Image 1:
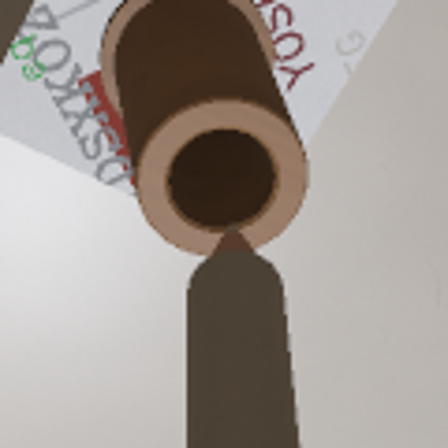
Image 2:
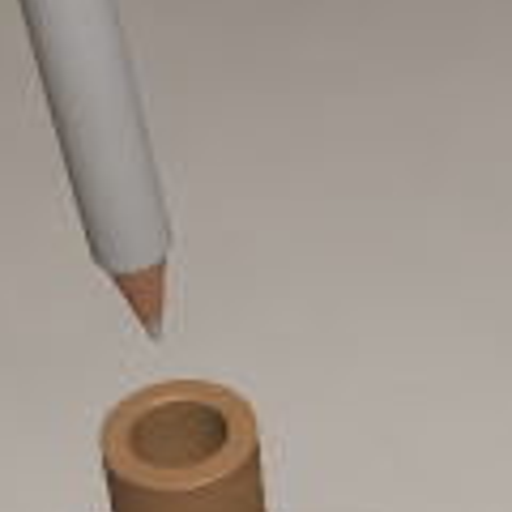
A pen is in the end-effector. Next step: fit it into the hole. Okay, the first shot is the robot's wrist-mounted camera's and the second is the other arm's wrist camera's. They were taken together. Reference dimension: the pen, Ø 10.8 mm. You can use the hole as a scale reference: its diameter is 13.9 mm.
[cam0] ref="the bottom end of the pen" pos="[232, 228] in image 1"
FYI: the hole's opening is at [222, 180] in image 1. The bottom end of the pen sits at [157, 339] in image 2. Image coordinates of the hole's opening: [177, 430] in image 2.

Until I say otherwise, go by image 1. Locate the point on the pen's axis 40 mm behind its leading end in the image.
[240, 399]
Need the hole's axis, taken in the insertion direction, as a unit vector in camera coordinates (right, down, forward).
[-0.10, -0.50, 0.86]
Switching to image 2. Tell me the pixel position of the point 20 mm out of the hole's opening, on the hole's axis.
[162, 321]
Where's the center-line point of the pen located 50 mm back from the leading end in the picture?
[75, 32]
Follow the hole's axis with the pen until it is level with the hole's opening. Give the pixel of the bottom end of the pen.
[169, 428]
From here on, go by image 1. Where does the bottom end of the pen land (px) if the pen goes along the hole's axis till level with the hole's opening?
[216, 174]
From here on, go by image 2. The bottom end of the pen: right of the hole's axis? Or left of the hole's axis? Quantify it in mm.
Left, 1.0 mm
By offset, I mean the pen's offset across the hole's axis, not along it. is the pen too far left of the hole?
yes
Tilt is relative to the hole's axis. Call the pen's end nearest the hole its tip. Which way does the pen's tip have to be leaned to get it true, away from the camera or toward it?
Toward
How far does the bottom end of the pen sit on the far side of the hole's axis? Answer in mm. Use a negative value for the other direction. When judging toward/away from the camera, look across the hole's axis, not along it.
+0.7
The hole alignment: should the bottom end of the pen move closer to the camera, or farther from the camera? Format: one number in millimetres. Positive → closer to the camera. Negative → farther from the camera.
+0.7
